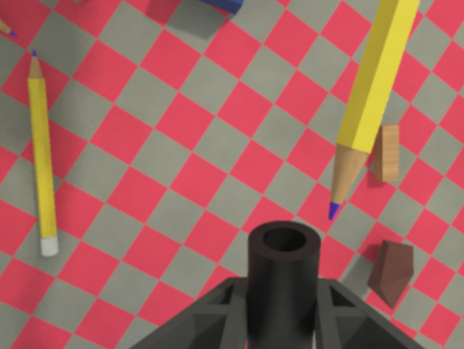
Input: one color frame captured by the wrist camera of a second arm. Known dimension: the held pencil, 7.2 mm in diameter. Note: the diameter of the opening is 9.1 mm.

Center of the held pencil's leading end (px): (330, 219)
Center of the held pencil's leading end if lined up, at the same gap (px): (286, 198)
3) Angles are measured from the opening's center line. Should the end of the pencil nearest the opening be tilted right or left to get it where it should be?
right
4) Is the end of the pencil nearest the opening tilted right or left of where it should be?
left
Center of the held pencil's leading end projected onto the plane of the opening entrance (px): (326, 263)
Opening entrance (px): (284, 239)
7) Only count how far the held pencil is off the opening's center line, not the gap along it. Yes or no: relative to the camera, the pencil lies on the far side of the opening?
No
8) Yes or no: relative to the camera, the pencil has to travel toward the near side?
No
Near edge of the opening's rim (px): (282, 251)
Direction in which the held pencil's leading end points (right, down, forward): [-0.29, 0.95, 0.10]
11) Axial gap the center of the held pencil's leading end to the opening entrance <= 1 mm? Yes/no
No
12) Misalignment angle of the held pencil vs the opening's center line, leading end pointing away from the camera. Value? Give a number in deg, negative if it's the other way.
-16.2
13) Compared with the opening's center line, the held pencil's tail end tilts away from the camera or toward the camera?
Away
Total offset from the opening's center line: 11 mm
